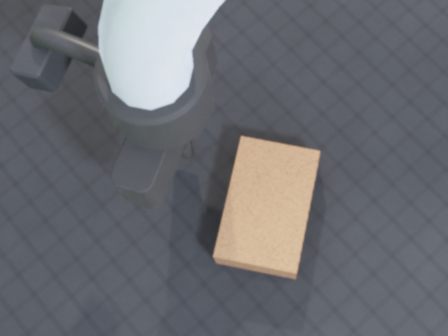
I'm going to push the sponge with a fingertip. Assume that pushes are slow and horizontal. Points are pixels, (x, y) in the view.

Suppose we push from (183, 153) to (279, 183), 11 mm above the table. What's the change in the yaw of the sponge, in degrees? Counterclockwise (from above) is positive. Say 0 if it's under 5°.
-34
